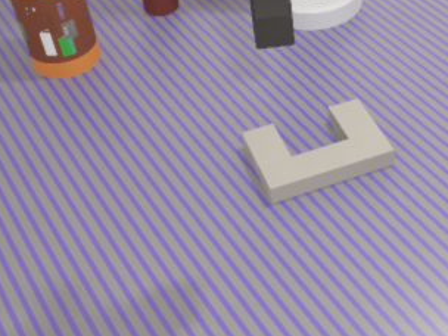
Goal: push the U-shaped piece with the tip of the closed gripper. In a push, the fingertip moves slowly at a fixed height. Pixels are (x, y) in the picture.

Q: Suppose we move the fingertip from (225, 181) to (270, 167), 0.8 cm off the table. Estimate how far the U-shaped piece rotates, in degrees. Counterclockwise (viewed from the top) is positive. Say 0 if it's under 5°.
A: 0
